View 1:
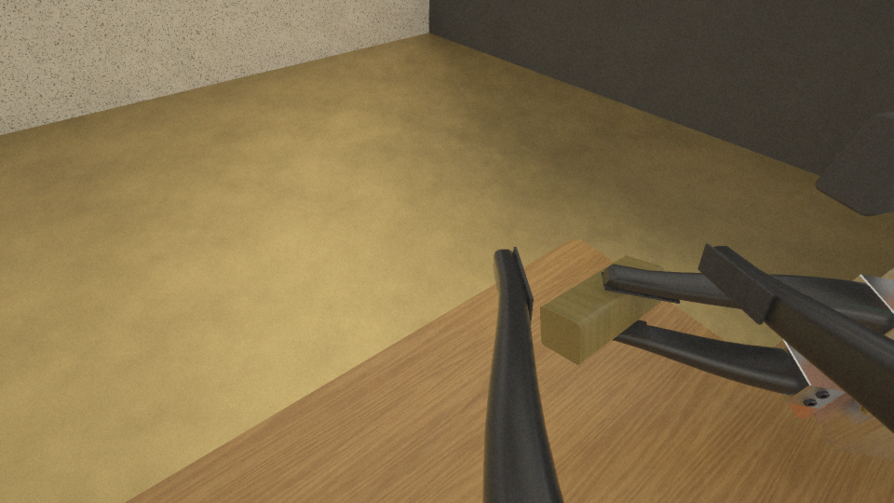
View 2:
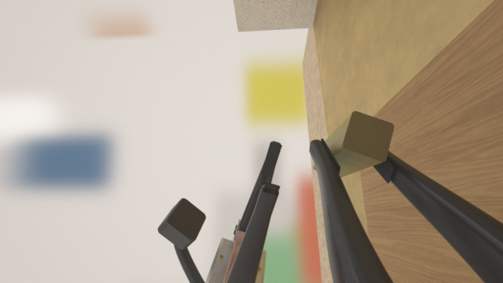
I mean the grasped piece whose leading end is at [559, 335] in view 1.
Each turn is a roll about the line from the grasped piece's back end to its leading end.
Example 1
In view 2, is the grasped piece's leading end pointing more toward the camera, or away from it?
away
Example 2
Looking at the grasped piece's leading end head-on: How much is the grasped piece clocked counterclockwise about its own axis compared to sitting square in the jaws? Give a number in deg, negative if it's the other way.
23
